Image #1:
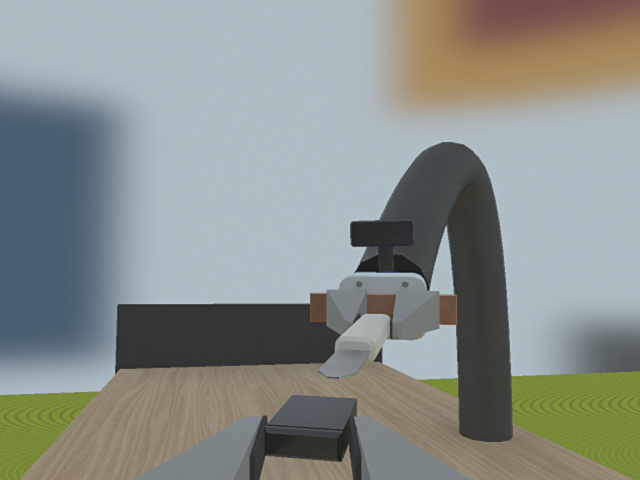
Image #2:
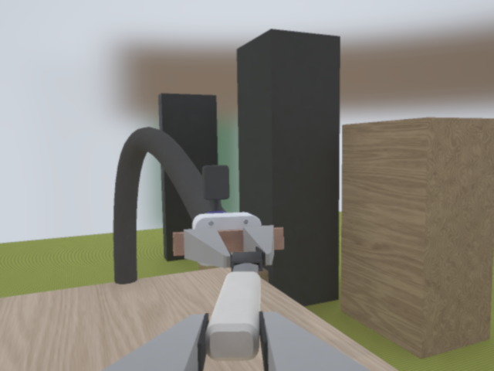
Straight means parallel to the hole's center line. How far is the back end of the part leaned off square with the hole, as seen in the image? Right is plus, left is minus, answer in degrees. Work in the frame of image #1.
2°
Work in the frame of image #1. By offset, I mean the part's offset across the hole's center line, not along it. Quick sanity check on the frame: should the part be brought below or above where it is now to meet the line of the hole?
Below
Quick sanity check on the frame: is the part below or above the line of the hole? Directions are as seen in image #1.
Above
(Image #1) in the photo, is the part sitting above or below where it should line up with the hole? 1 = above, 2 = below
1
